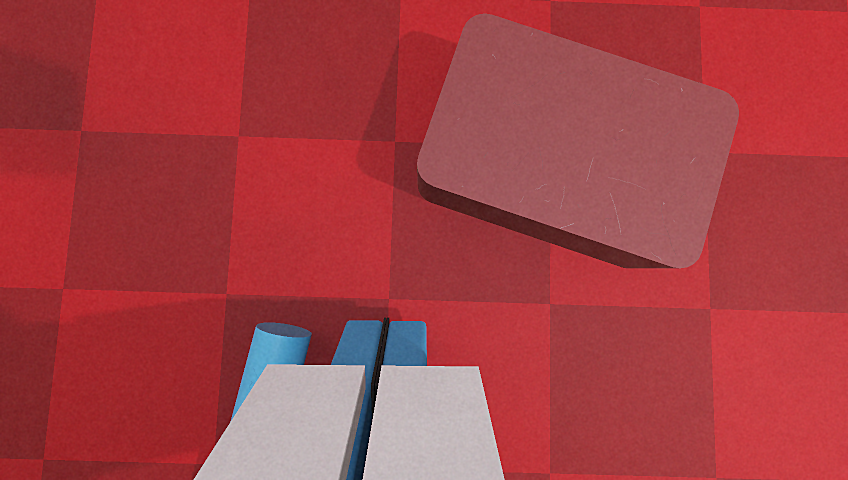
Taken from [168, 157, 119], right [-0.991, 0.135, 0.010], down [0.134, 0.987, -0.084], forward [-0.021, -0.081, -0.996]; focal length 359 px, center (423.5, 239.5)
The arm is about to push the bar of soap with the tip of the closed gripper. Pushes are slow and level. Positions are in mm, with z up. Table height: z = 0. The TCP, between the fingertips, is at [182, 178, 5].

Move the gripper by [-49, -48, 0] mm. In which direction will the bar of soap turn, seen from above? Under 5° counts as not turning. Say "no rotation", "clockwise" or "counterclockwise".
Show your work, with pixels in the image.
The push goes from [387, 344] to [517, 174].
In the image, it goes mostly up.
The center of mass is at [562, 151]. Projected to the push's height, it's at [554, 158].
The push's line passes left of the center of mass.
Pushing up, left of the center of mass, turns it clockwise.
Answer: clockwise

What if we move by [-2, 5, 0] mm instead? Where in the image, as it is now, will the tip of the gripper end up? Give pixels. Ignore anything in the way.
[394, 358]

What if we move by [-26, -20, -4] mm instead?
[459, 268]
